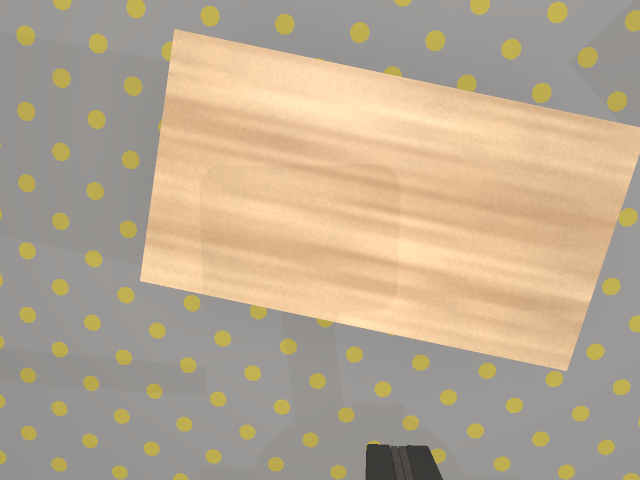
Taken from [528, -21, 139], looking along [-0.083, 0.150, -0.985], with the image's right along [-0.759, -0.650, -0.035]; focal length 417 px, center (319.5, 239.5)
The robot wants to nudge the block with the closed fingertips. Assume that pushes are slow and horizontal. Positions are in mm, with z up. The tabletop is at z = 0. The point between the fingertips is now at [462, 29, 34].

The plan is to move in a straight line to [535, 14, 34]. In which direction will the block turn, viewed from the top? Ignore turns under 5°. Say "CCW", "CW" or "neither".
CW

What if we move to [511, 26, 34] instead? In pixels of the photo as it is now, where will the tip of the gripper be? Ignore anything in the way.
[268, 343]
